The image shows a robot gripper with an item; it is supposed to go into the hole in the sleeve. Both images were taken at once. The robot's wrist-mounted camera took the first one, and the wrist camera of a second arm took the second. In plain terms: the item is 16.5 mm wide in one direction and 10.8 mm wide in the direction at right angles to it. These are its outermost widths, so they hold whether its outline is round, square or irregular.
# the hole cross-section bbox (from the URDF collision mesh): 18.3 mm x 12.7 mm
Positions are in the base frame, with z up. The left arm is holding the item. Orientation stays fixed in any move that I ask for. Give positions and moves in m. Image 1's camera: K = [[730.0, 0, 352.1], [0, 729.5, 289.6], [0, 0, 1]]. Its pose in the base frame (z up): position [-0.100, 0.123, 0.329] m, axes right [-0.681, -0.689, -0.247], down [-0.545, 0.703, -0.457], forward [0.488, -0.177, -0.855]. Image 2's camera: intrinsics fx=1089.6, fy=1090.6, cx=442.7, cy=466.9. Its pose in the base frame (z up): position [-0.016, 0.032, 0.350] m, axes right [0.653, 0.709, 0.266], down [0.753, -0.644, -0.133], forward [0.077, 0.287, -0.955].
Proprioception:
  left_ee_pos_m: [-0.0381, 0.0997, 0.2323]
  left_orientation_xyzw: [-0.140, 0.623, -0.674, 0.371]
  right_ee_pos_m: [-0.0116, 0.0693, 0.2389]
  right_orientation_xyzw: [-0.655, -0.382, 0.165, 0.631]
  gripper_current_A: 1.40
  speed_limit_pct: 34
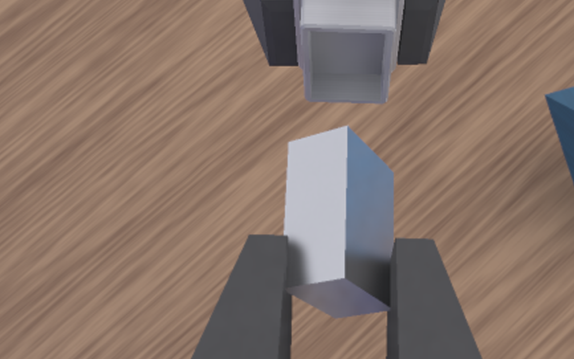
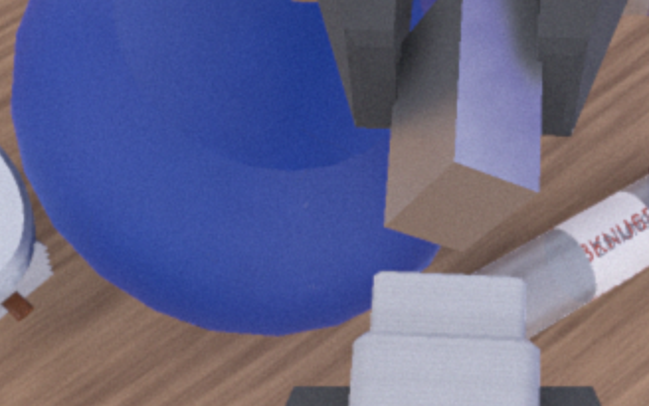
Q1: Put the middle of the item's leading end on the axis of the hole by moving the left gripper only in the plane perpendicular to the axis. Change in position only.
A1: [-0.0013, -0.0006, 0.0034]
